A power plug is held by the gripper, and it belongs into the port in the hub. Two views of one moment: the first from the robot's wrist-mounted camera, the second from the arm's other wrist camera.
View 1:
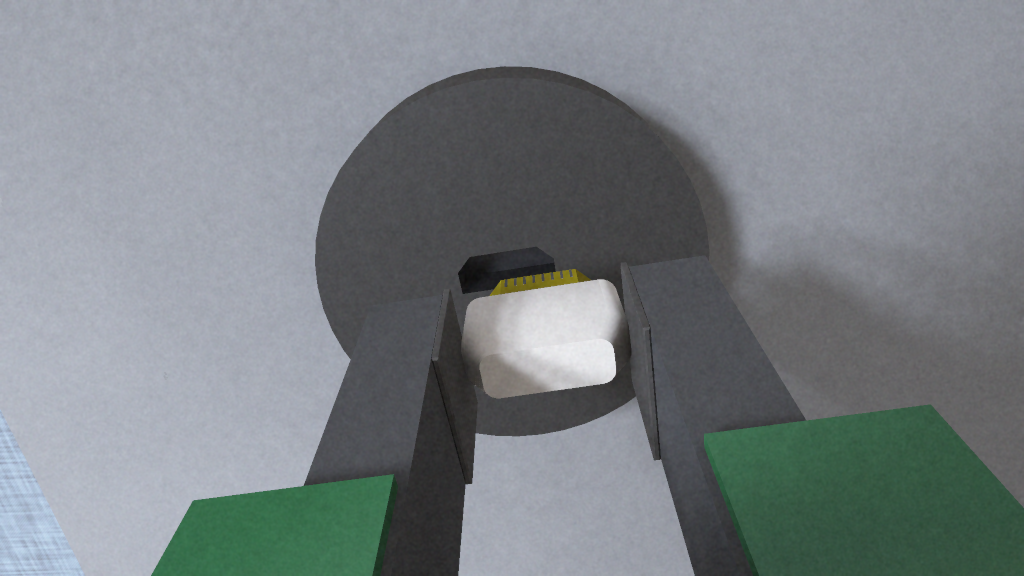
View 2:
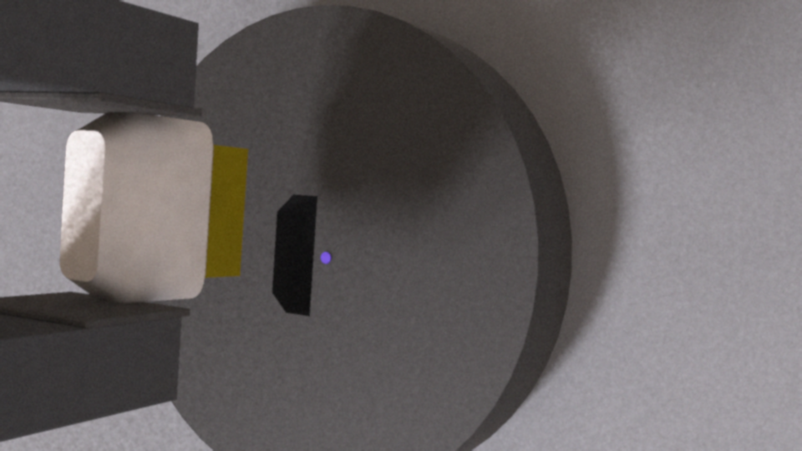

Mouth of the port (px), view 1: (506, 269)
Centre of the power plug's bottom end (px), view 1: (541, 292)
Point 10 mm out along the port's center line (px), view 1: (505, 289)
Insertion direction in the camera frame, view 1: [0.00, -0.44, 0.90]
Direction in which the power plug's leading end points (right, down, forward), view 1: [0.00, -0.39, 0.92]
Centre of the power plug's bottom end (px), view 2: (227, 211)
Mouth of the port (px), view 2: (293, 254)
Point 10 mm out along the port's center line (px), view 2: (259, 255)
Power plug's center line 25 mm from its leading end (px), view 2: (108, 206)
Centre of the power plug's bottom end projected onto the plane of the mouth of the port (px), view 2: (288, 212)
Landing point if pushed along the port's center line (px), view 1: (537, 257)

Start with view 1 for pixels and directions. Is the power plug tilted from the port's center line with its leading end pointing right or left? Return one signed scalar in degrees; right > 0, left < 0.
0

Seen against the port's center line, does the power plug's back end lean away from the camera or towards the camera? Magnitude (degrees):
Towards, 3°

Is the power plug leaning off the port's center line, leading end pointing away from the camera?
Yes

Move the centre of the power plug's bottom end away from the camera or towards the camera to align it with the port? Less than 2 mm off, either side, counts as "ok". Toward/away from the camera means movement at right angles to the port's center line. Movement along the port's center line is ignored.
Away

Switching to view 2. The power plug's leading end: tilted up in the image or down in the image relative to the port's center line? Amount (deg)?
0°
